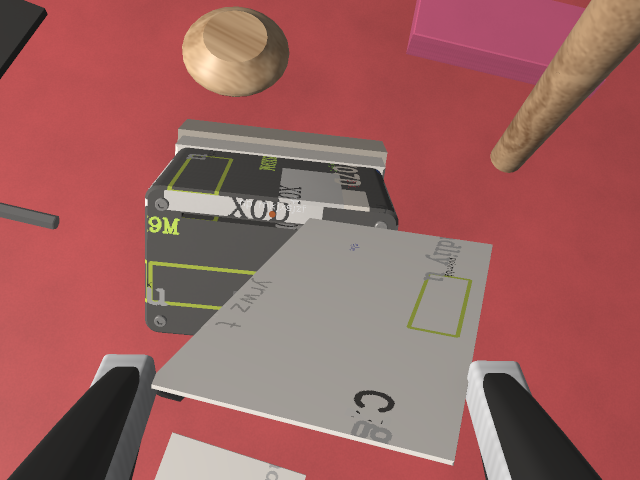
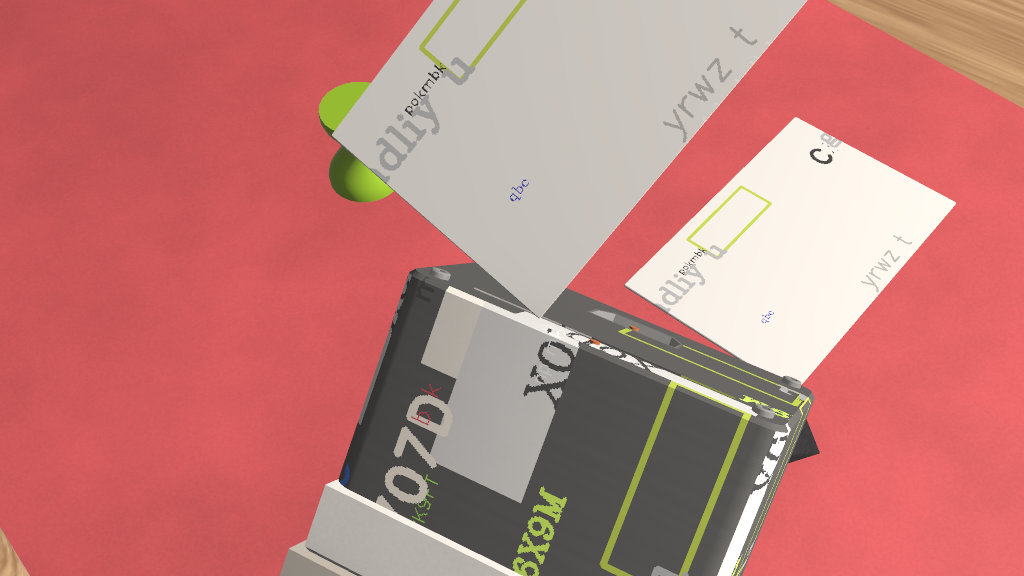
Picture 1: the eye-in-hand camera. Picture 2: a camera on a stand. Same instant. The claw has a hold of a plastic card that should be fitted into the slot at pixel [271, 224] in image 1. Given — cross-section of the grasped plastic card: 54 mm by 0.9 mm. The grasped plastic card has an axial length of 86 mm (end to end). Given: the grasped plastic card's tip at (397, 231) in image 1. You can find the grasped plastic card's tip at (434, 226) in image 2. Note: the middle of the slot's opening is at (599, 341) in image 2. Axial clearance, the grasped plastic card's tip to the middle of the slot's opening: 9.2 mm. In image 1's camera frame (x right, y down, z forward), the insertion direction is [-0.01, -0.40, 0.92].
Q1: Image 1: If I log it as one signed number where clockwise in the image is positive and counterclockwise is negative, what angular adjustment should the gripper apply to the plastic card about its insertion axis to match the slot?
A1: 5.6°

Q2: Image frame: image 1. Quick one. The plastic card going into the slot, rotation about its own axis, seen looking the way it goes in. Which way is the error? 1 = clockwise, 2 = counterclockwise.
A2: 2

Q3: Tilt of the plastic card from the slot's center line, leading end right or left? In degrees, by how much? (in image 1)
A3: 19.7° right

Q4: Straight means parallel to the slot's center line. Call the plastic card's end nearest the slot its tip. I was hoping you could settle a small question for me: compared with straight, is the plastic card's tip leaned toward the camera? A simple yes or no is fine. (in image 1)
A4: No
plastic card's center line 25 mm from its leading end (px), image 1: (376, 267)
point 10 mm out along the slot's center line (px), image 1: (269, 237)
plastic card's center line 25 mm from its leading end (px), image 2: (515, 124)
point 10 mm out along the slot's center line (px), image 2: (618, 292)
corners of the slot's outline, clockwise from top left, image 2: (475, 289), (478, 288), (731, 396), (730, 397)
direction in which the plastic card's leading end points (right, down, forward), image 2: [-0.62, 0.75, 0.22]
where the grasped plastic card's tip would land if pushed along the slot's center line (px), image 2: (418, 270)
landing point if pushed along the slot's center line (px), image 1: (393, 220)

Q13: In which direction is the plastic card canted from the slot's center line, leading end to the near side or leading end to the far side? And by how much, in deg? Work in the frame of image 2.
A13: 3.8° to the far side

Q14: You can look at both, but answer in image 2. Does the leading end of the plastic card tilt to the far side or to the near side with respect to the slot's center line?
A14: far side
